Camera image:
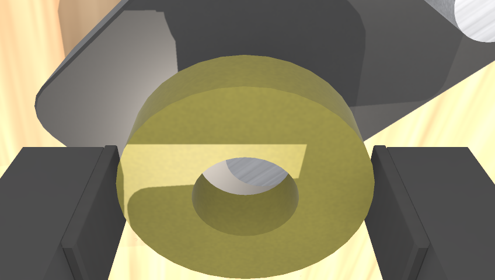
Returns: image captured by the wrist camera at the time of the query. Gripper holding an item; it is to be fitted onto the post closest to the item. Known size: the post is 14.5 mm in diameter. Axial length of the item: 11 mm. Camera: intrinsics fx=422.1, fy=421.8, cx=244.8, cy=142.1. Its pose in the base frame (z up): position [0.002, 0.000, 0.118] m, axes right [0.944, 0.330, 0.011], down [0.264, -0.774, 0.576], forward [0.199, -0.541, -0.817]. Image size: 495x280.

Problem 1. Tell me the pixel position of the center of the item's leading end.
[245, 159]

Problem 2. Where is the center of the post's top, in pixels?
[263, 157]

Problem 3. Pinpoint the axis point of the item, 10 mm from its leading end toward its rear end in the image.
[245, 196]

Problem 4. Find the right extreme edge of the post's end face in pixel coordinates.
[301, 155]

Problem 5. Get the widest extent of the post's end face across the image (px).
76 px

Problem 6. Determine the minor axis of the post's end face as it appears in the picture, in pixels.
60 px

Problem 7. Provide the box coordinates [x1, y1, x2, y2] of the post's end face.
[225, 125, 301, 186]

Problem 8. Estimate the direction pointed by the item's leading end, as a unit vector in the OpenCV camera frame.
[0.00, -0.58, 0.81]

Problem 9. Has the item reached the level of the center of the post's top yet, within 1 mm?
Yes

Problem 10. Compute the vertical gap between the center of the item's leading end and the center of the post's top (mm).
0.5 mm

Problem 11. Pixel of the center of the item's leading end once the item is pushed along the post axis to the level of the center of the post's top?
[245, 158]

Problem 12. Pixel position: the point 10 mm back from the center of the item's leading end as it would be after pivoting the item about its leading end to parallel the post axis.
[245, 195]

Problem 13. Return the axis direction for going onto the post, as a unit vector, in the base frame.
[0.00, 0.00, -1.00]

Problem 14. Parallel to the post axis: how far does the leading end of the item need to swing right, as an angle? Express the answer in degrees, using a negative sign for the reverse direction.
-1

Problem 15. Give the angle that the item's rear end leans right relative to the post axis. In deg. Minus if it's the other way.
-1

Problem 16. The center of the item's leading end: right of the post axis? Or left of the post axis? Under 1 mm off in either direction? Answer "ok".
Left

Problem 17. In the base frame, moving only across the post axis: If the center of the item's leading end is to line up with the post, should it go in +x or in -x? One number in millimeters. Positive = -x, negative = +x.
-3.2

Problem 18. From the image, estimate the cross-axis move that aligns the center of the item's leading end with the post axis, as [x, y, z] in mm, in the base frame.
[3.2, 1.4, 0.0]

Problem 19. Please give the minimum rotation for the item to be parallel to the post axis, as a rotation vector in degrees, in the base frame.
[-1, 0, 0]
